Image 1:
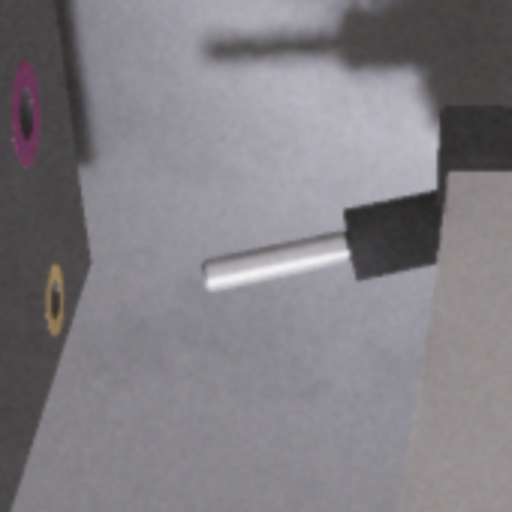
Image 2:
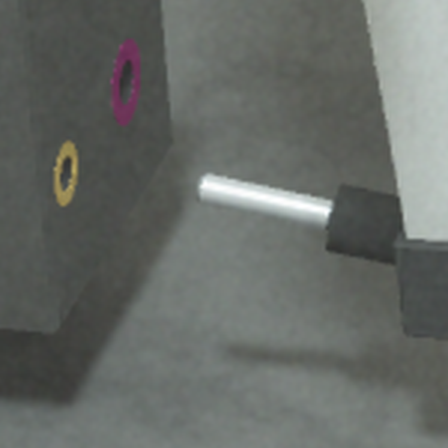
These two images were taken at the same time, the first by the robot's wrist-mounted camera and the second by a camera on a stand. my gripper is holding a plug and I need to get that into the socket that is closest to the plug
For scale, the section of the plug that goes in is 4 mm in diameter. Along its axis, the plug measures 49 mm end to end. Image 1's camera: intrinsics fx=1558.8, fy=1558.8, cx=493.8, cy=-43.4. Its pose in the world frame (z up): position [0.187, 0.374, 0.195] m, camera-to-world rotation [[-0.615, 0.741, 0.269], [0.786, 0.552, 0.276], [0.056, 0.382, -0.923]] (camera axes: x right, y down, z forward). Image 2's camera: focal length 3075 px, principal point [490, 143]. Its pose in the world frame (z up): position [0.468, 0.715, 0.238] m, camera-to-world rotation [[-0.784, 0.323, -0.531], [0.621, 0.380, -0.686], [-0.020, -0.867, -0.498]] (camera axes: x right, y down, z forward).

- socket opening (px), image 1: [55, 300]
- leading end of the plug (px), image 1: [203, 276]
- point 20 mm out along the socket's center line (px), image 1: [223, 291]
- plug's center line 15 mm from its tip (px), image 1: [326, 250]
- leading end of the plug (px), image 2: [198, 188]
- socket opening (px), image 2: [66, 173]
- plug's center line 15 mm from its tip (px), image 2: [311, 212]
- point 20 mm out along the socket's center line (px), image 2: [213, 187]
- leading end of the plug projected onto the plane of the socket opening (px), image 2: [70, 175]
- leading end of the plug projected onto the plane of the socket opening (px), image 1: [55, 284]
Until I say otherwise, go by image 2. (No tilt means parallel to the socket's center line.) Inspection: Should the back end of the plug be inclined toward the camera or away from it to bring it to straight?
The back end should be inclined 9.1° toward the camera.
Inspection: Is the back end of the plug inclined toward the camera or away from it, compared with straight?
The back end is inclined 9.1° away from the camera.
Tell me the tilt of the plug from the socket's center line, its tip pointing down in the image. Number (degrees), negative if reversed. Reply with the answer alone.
-6.7
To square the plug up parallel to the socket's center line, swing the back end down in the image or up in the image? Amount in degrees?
6.7° up
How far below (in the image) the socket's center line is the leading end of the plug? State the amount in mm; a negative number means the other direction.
0
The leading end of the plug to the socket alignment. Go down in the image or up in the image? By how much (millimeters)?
0 mm
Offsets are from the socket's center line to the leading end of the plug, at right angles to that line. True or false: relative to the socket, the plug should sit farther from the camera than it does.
False
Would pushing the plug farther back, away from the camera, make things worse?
Yes
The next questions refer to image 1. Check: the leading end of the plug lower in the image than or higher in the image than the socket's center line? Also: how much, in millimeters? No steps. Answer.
2 mm higher
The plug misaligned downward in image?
No
